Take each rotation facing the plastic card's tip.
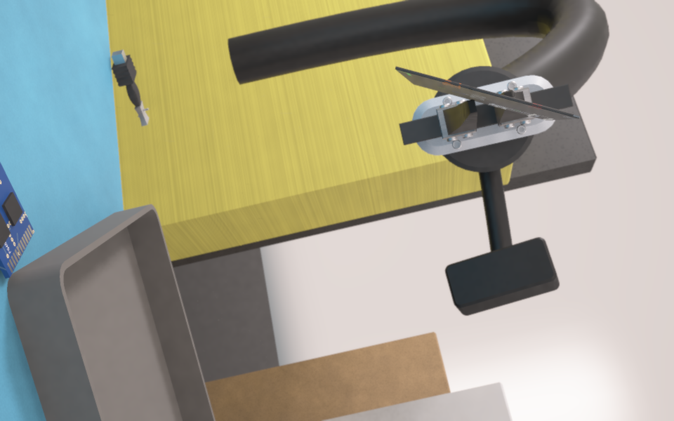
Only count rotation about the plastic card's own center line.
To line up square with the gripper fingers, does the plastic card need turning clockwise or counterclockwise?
Counterclockwise
